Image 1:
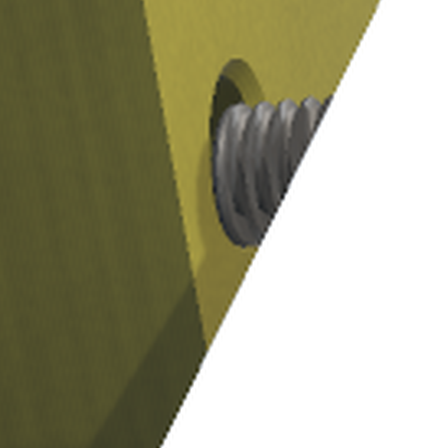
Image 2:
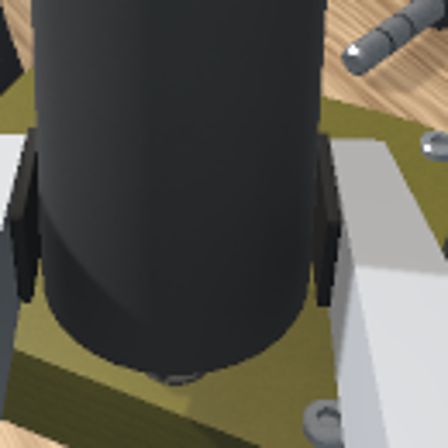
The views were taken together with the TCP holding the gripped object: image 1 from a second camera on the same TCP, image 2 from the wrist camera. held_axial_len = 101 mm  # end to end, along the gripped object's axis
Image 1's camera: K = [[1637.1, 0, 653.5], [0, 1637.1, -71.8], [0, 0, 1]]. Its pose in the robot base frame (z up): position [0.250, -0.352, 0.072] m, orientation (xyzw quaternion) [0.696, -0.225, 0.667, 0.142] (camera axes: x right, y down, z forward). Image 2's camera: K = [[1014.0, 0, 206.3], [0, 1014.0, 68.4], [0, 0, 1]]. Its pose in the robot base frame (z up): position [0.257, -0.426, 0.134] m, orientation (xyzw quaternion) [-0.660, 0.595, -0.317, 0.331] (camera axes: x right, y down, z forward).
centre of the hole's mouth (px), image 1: (243, 154)
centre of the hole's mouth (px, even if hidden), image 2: (201, 326)
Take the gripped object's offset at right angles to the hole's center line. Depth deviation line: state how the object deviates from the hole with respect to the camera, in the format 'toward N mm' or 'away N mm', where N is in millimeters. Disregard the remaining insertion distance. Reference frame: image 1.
toward 6.3 mm
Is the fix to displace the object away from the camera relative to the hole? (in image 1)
Yes
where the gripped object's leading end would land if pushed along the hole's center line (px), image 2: (175, 362)
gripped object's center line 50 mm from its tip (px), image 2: (179, 5)
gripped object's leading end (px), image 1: (235, 176)
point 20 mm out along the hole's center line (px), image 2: (204, 211)
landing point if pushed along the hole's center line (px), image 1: (214, 178)
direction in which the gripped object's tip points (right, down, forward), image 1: [-0.99, 0.10, 0.07]
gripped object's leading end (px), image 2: (175, 354)
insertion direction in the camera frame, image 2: [-0.02, 0.81, 0.58]
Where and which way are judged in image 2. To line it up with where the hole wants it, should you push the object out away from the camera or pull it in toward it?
Push out
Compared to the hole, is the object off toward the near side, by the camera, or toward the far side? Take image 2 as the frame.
Toward the near side, 5.6 mm.
